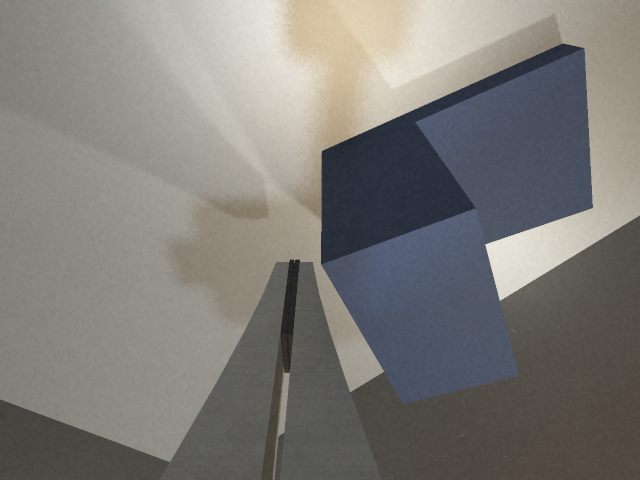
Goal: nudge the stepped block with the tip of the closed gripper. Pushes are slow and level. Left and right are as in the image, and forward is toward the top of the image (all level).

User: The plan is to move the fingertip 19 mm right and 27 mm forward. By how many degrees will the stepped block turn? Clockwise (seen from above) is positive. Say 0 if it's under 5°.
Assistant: 26

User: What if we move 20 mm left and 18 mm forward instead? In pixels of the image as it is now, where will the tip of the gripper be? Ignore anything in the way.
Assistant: (229, 232)

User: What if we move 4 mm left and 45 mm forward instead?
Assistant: (275, 151)

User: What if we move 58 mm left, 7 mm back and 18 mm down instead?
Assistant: (153, 262)

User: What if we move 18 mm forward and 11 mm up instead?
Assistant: (291, 254)

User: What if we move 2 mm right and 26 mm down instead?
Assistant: (303, 235)

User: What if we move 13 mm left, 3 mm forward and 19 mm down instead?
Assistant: (264, 238)

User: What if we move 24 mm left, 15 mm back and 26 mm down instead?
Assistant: (244, 264)
